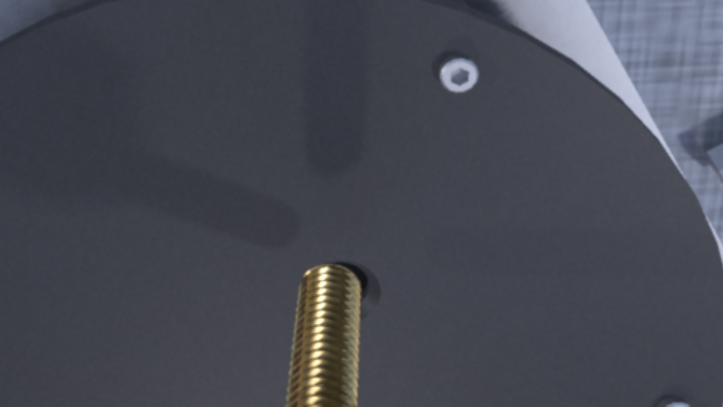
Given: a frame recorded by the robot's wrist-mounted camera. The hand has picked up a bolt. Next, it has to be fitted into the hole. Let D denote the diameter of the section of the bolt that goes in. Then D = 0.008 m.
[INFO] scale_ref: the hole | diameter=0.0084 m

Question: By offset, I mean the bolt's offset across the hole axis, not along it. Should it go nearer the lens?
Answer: No

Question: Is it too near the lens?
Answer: Yes

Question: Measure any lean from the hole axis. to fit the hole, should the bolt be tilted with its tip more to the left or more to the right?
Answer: left

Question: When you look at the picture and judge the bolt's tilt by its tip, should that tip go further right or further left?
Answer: The tip should go further left.

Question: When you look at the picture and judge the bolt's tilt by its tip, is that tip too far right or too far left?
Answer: The tip is too far right.

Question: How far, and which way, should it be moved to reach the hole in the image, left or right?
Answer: 1.3 mm right
